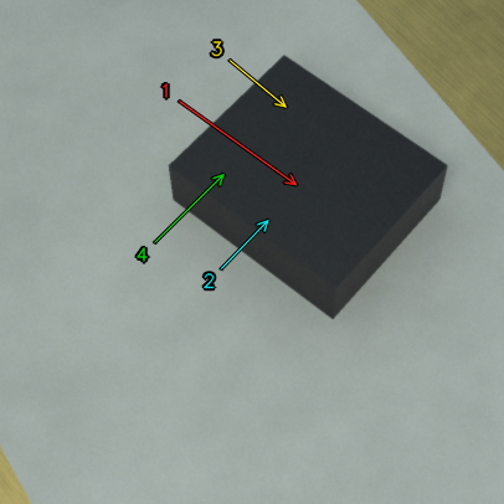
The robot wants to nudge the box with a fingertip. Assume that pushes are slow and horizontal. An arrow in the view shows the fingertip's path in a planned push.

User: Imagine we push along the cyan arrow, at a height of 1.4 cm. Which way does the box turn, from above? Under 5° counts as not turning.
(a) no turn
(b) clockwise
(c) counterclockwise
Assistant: a
